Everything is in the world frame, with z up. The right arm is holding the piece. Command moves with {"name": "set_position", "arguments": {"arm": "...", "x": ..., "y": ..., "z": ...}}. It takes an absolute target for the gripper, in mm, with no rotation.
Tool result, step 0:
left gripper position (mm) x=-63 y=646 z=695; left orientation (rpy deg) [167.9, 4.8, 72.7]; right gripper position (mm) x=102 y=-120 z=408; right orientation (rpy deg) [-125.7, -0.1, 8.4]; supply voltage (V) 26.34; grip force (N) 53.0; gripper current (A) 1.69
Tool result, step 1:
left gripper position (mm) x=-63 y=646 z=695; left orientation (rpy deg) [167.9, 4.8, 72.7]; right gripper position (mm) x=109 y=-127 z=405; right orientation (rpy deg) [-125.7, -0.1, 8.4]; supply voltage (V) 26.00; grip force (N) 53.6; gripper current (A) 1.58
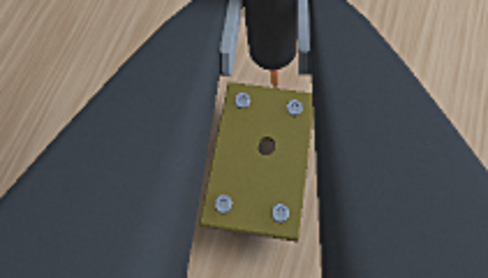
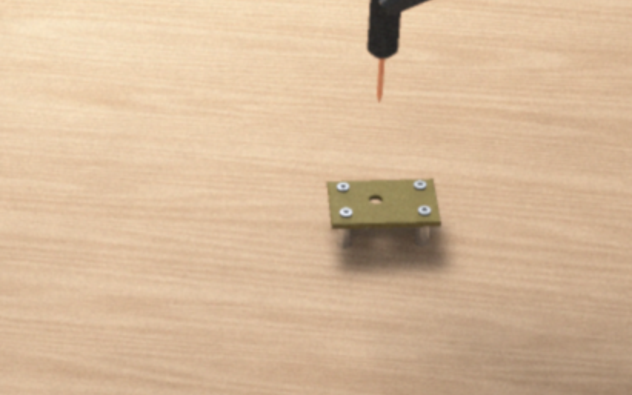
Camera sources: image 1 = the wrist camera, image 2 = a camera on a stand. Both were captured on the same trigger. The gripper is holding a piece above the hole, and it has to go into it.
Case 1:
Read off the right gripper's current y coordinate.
-127 mm

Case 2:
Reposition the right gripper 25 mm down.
{"name": "set_position", "arguments": {"arm": "right", "x": 109, "y": -127, "z": 380}}

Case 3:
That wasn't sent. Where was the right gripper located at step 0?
x=102 y=-120 z=408
